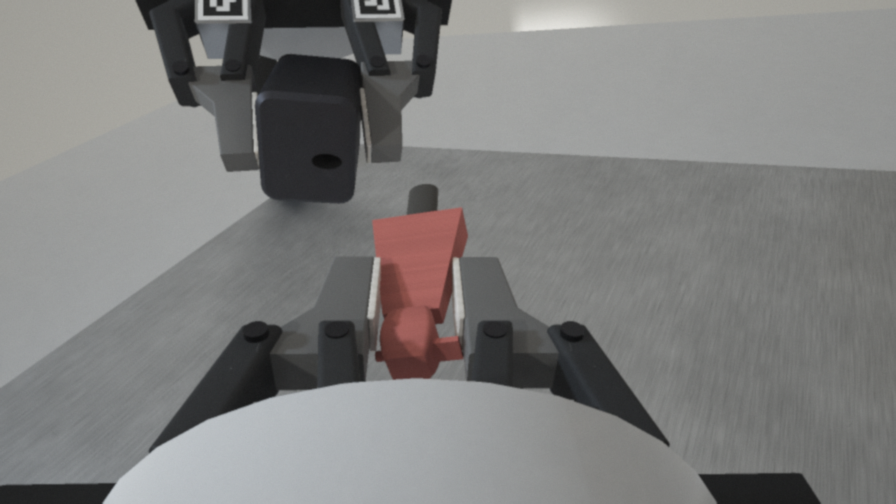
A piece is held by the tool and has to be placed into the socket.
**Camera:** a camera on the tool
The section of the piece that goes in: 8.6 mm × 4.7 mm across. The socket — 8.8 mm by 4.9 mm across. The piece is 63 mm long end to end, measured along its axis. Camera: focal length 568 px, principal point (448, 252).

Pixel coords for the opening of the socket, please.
(327, 161)

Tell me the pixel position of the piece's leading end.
(423, 190)

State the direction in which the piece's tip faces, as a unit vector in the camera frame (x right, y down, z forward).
[0.02, -0.65, 0.76]

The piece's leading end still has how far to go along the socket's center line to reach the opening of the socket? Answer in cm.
1.1 cm

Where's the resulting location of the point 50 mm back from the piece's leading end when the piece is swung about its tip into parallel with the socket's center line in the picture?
(434, 301)

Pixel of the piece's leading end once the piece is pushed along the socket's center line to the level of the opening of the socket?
(422, 172)

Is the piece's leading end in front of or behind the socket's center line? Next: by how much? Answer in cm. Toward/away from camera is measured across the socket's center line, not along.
behind, 0.1 cm

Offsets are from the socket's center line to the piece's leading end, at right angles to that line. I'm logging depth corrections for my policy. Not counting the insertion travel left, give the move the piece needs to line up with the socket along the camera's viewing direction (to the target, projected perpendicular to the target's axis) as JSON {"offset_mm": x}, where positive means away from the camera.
{"offset_mm": -1}

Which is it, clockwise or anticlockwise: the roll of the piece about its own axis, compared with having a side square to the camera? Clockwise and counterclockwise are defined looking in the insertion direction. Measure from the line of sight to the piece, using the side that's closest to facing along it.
anticlockwise

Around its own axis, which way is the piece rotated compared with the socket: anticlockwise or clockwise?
anticlockwise

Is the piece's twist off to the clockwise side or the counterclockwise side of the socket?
counterclockwise

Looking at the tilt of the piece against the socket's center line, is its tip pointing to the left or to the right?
right

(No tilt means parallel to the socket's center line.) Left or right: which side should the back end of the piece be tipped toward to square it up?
Right

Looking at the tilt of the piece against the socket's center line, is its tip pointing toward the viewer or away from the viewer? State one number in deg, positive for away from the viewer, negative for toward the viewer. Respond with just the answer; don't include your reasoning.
-7

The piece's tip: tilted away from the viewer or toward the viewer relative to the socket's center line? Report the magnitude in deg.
toward, 7 degrees

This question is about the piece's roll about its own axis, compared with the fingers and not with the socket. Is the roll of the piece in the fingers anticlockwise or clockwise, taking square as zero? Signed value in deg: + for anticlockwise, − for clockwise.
13

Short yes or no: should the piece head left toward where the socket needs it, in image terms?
Yes

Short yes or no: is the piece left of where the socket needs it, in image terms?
No
